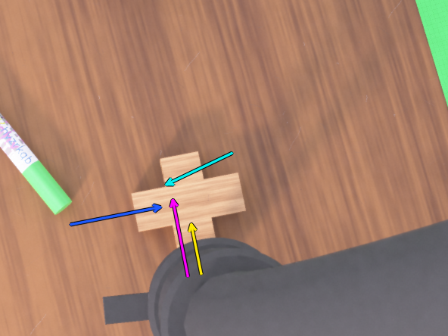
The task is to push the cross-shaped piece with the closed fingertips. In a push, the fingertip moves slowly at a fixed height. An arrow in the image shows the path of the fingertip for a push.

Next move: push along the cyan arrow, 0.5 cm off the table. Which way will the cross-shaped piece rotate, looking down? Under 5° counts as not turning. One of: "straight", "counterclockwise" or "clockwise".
counterclockwise
